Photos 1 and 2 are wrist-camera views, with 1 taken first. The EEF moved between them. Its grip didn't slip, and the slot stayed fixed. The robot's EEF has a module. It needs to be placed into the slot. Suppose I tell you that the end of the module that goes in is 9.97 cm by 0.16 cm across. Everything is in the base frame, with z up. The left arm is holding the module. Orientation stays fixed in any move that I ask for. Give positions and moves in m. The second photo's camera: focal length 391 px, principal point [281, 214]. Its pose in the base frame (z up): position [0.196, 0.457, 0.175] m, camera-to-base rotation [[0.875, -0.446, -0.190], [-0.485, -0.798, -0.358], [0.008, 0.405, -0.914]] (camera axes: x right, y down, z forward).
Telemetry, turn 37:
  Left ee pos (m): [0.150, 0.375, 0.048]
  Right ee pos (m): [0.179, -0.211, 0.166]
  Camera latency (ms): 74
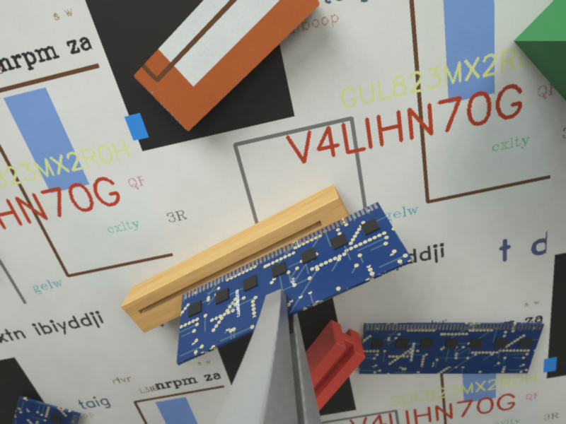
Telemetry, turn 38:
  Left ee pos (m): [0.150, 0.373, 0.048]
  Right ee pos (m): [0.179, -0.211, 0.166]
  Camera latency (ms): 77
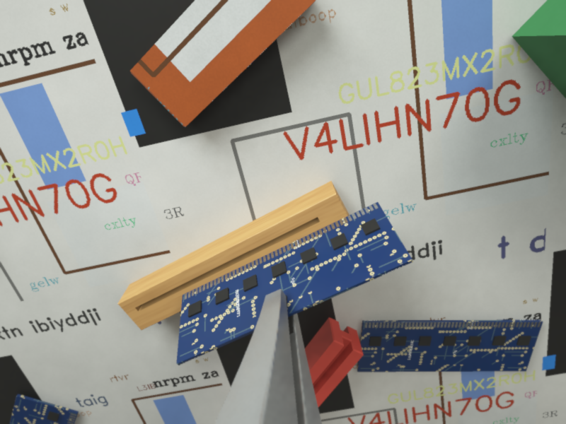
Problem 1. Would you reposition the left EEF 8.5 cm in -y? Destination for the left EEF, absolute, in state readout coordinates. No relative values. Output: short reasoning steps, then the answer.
Now at [0.150, 0.373, 0.048]
Move by [0.000, -0.085, 0.000]
x: 0.150 + 0.000 = 0.150
y: 0.373 - 0.085 = 0.288
z: 0.048 + 0.000 = 0.048
Final answer: [0.150, 0.288, 0.048]
